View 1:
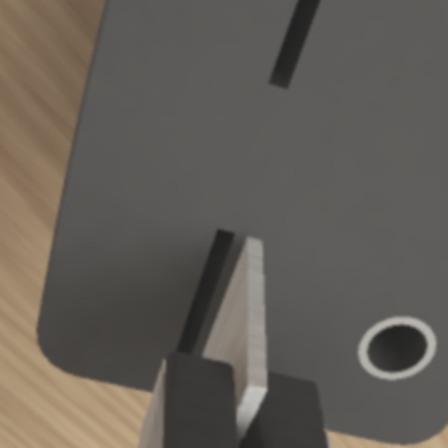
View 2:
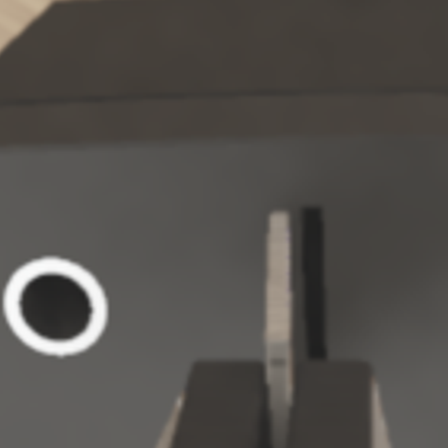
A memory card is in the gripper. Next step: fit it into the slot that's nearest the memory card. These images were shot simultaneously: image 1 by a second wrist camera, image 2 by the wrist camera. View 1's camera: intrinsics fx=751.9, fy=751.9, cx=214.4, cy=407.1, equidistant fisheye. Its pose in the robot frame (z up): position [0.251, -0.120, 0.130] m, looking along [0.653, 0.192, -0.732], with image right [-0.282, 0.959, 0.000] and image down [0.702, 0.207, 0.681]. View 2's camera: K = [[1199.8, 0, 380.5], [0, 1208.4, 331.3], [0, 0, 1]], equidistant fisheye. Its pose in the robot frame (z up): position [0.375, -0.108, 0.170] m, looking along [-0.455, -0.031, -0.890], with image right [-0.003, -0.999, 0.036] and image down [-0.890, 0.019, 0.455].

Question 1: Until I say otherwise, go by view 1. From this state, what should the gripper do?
Move the memory card 3.9 mm left and 0.8 mm towards the camera. Then guide it straight in.
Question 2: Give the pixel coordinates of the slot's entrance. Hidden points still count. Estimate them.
(202, 299)
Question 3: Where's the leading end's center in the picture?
(228, 304)
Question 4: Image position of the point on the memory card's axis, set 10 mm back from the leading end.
(227, 346)
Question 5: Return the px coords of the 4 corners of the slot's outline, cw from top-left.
(217, 228), (235, 232), (189, 363), (173, 359)
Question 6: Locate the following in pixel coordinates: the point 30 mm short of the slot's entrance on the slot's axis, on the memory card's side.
(199, 446)
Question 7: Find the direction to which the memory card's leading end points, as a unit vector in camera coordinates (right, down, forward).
[0.03, -0.67, 0.74]
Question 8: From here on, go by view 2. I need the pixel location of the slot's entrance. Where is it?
(314, 302)
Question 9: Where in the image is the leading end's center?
(281, 305)
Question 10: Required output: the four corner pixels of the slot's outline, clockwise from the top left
(300, 206), (322, 206), (327, 390), (306, 390)
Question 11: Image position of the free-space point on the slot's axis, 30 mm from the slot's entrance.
(310, 434)
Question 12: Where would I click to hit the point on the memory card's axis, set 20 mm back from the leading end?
(281, 388)
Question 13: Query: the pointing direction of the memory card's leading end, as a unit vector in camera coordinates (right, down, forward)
[-0.07, -0.45, 0.89]
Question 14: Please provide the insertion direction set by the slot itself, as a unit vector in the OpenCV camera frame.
[-0.04, -0.45, 0.89]
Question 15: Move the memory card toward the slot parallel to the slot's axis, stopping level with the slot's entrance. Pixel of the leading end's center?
(281, 305)
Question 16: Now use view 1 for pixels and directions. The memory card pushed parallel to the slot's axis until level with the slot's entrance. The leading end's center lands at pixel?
(228, 304)
